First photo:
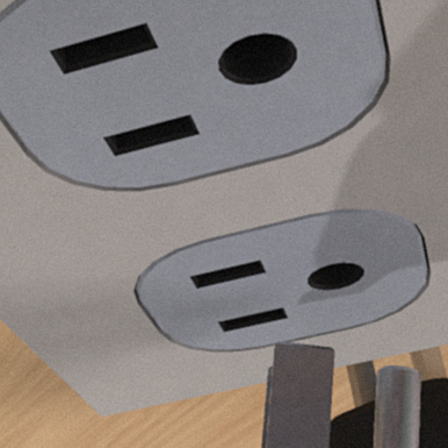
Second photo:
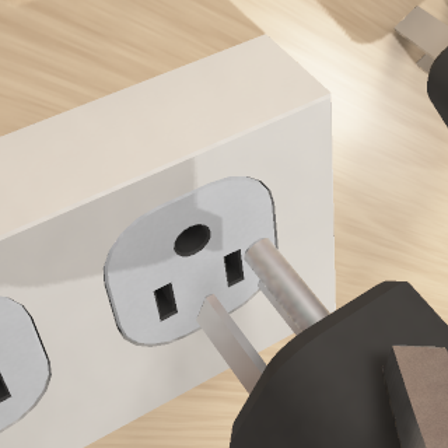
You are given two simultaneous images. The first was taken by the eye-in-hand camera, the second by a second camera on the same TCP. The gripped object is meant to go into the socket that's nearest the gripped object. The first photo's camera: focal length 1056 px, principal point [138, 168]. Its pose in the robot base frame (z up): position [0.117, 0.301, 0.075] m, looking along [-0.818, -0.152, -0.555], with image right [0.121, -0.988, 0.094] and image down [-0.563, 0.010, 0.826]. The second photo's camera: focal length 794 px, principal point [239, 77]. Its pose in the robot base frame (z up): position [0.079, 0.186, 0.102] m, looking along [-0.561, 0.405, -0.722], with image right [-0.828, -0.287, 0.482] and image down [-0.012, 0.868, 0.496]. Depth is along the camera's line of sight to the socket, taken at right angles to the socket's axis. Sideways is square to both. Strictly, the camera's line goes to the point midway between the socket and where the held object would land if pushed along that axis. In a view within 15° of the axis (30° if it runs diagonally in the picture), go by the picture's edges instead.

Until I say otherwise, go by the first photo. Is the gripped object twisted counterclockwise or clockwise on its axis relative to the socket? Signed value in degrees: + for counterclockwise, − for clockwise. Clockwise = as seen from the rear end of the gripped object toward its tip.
-14.7
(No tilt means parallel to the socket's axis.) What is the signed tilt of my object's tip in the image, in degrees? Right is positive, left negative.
15.1°
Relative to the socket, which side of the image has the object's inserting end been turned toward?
Right
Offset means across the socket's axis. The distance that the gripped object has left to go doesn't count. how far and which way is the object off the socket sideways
5.0 mm right
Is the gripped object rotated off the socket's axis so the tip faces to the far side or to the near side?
Near side
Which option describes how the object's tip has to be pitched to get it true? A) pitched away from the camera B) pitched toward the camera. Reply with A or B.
A
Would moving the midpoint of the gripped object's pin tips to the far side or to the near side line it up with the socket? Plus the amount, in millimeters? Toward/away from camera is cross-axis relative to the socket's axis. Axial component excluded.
Near side, 4.0 mm
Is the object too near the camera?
No
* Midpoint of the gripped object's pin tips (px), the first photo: [345, 363]
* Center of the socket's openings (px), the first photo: [284, 288]
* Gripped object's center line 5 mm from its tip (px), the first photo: [343, 408]
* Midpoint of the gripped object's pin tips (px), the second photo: [244, 269]
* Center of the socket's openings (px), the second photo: [196, 264]
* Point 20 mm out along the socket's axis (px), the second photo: [258, 357]
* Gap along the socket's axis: 8.5 mm
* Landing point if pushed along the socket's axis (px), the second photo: [218, 234]
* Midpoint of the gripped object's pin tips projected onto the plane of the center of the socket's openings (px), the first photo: [330, 295]
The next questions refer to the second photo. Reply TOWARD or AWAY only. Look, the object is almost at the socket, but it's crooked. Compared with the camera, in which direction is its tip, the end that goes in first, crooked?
TOWARD
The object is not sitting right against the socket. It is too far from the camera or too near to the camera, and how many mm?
Too near to the camera, by 3.2 mm.
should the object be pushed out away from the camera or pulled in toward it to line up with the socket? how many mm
pushed out away from the camera, 3.2 mm
